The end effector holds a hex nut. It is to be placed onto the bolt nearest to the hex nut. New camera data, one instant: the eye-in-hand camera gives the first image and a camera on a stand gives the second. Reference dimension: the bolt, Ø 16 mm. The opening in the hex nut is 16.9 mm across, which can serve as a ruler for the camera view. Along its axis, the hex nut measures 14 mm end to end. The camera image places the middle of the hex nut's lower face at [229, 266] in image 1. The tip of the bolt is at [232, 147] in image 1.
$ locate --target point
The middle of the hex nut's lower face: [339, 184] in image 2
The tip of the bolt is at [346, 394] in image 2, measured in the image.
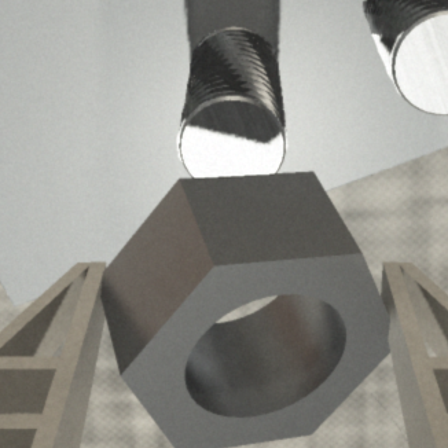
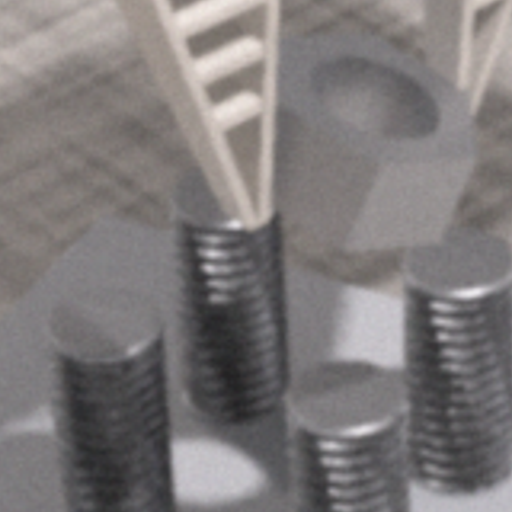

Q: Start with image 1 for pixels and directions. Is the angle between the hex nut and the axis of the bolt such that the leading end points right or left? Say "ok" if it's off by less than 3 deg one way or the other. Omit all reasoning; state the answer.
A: left

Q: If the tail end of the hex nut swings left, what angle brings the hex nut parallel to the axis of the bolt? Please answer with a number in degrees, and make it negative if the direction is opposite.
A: +17.4

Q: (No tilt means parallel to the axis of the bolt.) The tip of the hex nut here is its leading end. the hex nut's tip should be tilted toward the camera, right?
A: no

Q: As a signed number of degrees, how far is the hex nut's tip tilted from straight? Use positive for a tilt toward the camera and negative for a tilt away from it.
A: +12.1°
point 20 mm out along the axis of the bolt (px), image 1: [230, 212]
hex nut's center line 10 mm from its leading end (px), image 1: [256, 332]
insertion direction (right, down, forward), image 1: [0.00, -0.35, 0.94]
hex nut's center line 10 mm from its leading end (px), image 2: [366, 120]
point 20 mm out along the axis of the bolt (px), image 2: [342, 268]
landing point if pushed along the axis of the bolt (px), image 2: [346, 394]
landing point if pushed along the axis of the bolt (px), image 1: [232, 147]

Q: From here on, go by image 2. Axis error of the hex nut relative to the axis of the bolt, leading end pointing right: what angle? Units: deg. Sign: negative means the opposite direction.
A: -21.1

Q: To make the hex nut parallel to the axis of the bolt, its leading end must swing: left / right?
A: right
